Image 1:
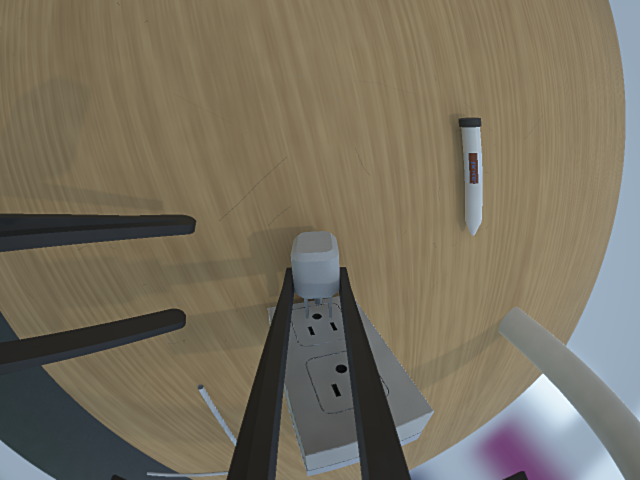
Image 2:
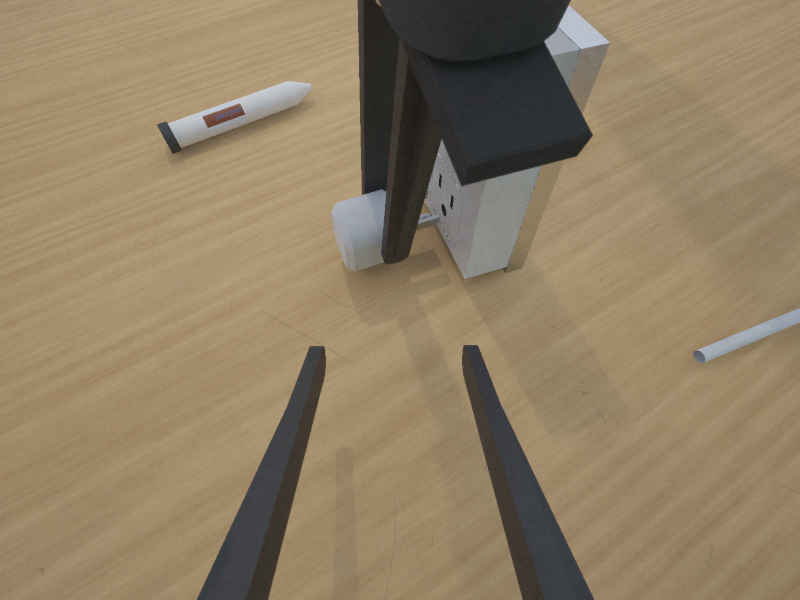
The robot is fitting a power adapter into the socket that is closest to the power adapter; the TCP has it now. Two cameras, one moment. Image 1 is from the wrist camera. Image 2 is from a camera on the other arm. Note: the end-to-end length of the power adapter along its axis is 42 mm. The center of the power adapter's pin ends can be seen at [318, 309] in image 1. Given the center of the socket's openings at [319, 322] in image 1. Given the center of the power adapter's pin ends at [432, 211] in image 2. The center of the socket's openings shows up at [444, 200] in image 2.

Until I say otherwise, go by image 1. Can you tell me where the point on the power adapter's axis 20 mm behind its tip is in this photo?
[316, 279]
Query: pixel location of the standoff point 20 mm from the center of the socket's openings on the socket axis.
[319, 293]
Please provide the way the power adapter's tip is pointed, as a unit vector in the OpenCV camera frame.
[0.05, 0.92, 0.39]
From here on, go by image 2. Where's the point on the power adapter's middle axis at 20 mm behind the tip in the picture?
[388, 225]
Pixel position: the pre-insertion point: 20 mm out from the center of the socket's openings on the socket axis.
[400, 212]
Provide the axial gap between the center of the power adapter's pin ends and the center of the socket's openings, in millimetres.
5.0
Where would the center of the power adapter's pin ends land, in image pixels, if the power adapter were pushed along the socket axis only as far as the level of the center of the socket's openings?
[442, 208]
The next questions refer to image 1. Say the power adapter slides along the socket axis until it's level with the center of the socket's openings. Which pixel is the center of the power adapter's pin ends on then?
[318, 315]
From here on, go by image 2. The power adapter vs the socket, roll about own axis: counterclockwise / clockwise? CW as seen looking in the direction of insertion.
clockwise
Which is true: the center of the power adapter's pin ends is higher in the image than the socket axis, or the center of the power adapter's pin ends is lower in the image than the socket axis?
lower
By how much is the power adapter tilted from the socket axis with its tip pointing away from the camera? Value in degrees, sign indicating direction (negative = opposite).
+1
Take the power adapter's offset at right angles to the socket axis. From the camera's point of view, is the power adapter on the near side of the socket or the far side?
The far side.
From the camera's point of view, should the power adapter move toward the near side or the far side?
Toward the near side.
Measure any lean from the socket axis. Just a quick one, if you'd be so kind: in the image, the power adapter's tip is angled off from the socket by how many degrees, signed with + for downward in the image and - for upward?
-3°
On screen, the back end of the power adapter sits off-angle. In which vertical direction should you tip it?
Up
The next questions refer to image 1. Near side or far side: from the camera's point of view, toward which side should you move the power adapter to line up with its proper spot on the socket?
Near side
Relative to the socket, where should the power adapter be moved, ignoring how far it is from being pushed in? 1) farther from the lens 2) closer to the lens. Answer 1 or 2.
2
